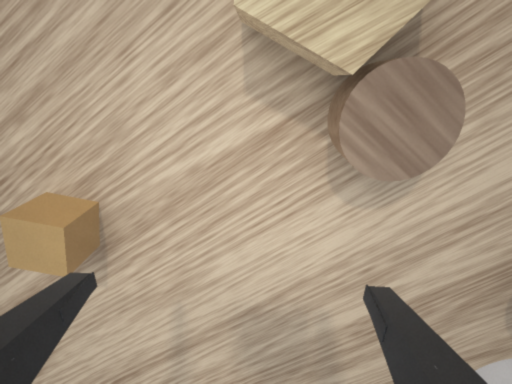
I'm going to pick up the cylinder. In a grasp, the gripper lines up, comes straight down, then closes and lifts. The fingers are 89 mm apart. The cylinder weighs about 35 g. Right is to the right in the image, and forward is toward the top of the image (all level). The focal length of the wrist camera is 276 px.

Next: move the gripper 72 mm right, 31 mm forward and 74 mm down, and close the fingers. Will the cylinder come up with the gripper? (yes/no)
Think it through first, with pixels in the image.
Open fingertips: (294, 141) and (465, 147)
Their height above the table: 6 mm
Way in: clear.
The fingers overlap it by 20 mm from their tips.
Width at the pads: 49 mm
Once gripped, the pads press on it about 15° from head-on.
Weight: about 35 g
Center of mass: (388, 120), 13 mm horizontally from the middle of where it's gripped
The pads can hold that.
Answer: yes
